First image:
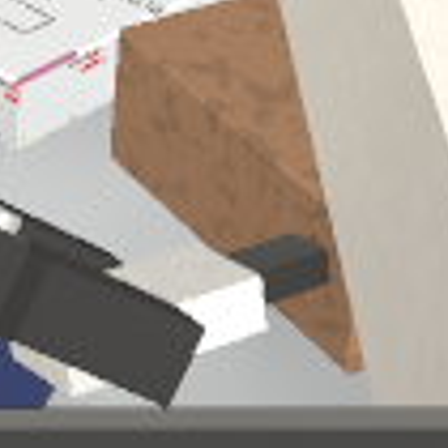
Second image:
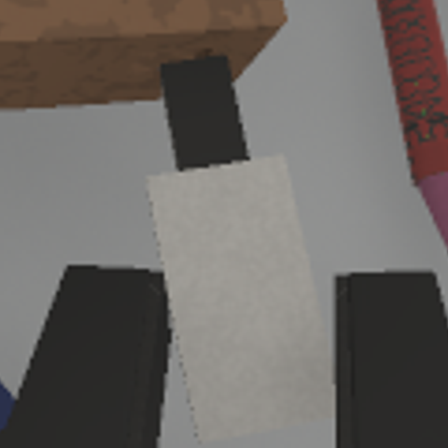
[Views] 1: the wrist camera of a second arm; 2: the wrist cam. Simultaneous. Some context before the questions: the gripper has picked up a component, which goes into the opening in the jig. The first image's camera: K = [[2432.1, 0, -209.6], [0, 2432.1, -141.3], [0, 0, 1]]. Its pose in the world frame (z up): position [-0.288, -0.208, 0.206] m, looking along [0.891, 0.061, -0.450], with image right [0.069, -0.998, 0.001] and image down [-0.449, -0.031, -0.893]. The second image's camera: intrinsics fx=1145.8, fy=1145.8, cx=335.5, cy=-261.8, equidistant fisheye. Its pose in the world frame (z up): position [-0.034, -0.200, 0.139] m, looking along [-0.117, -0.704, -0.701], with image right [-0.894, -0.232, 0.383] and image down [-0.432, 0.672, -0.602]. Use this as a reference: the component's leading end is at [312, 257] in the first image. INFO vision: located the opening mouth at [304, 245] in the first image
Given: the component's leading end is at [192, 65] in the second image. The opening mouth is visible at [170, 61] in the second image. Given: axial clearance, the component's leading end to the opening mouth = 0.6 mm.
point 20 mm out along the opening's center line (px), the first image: [164, 290]
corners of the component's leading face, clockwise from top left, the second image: [158, 63], [227, 53], [225, 66], [159, 76]
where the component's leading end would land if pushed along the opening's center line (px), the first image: [316, 255]

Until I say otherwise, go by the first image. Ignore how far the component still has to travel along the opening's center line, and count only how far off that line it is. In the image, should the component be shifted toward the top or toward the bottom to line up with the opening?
Toward the top

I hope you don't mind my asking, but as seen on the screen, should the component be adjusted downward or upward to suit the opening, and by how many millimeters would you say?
Upward, 2 mm

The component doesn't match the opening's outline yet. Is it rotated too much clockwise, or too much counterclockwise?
It's rotated too much counterclockwise.
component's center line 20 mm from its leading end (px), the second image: [231, 255]

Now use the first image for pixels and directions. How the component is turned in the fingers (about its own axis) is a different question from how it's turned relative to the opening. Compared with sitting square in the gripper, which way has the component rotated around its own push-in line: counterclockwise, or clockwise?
It has rotated clockwise, by 6 degrees.
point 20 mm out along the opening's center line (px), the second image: [212, 251]

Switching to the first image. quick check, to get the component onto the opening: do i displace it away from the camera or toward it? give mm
away from the camera, 2 mm

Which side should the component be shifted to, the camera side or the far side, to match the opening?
The far side, 2 mm.
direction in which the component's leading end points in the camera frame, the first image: [0.90, -0.22, 0.37]
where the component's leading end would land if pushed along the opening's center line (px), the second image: [191, 59]
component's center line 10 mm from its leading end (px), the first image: [241, 281]

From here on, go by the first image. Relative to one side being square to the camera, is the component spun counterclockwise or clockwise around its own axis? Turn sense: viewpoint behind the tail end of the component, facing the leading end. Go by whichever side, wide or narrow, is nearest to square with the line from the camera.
clockwise

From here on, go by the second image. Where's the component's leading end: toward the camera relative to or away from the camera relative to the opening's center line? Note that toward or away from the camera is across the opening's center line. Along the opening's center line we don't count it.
away
